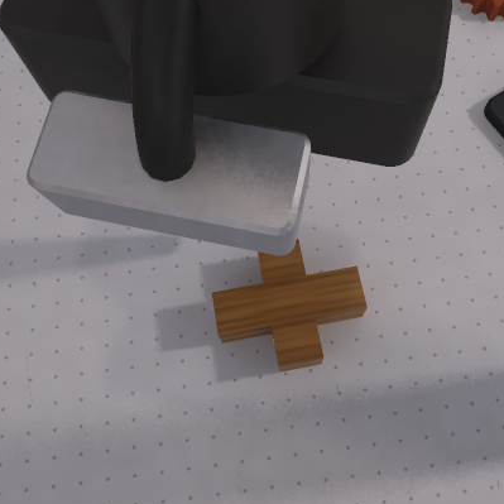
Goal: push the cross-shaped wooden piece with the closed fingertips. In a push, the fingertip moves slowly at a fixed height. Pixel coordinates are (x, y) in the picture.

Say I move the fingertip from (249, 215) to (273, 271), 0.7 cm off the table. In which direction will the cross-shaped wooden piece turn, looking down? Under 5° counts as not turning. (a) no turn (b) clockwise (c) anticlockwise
a
